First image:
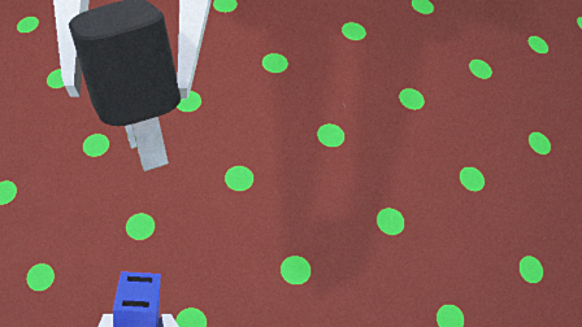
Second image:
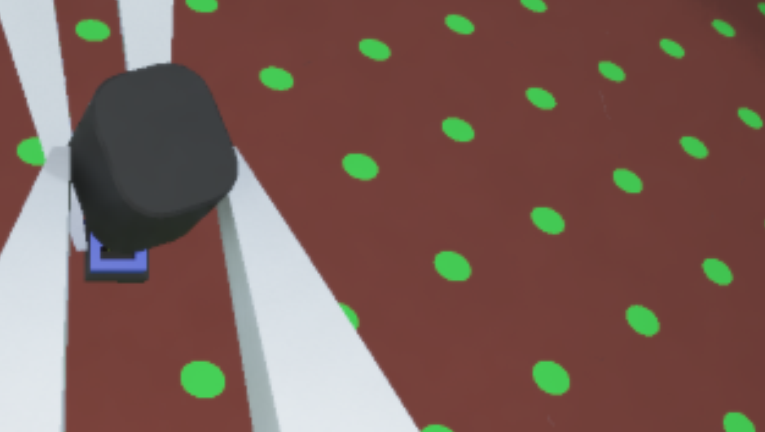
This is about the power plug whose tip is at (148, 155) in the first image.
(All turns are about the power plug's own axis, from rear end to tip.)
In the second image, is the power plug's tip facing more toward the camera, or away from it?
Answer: Away
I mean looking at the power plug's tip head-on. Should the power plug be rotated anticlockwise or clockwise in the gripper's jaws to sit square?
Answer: Anticlockwise
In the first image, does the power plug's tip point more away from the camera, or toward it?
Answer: Away
